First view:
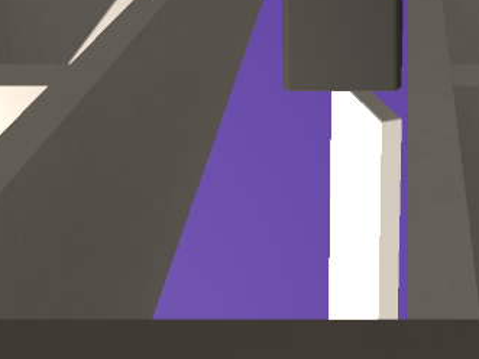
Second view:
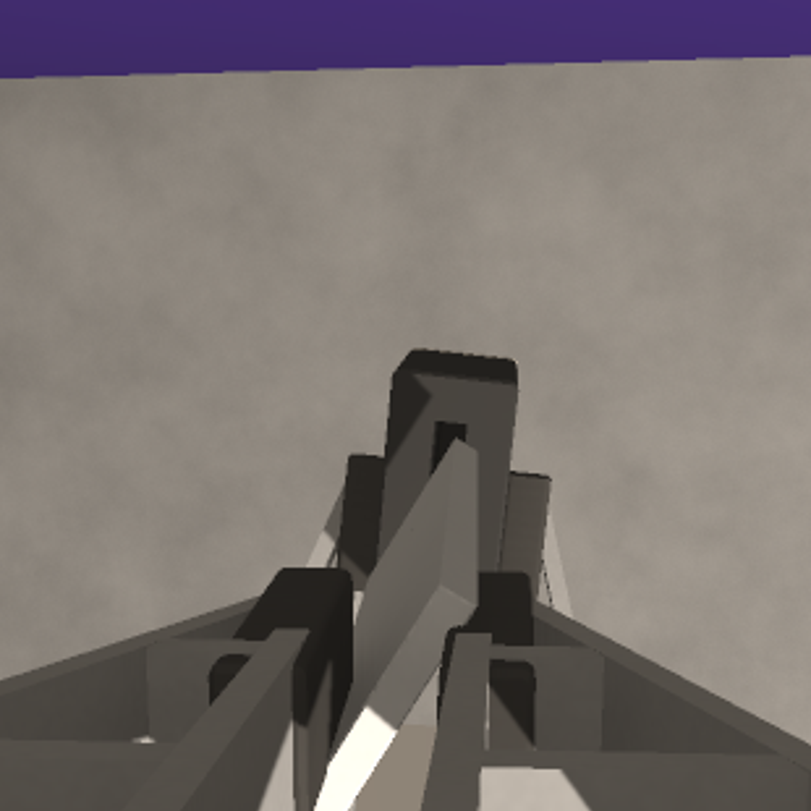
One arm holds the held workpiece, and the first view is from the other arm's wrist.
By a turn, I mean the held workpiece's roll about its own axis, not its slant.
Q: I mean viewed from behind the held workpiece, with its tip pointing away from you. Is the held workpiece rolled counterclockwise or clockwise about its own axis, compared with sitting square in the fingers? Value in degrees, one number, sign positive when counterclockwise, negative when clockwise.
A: -31
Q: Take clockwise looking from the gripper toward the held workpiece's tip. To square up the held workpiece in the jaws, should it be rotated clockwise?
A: no
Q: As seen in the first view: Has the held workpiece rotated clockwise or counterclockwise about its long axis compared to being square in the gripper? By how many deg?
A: counterclockwise, 31 deg
